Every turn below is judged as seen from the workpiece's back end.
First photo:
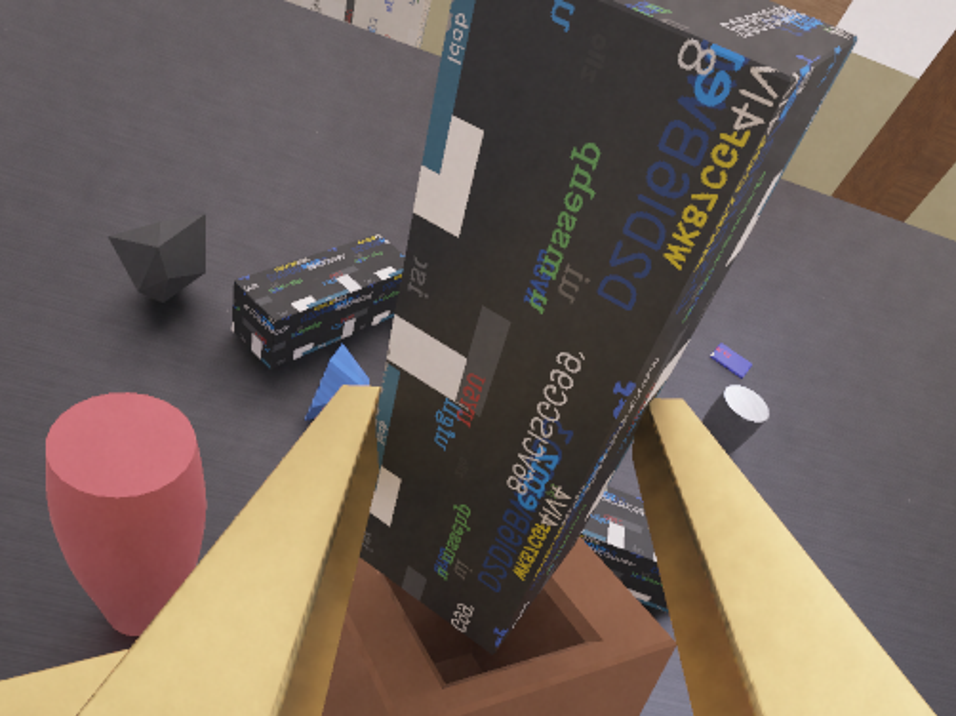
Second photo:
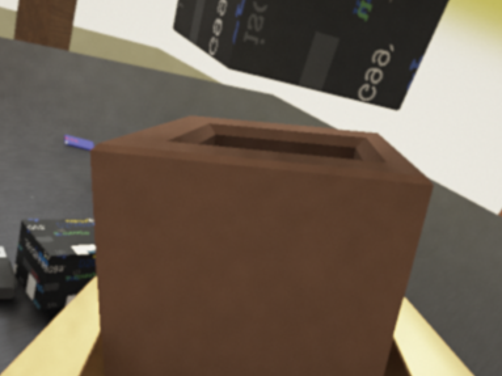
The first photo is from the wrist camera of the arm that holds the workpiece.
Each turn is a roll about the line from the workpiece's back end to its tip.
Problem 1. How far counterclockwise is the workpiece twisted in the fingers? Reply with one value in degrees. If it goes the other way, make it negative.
-31.2
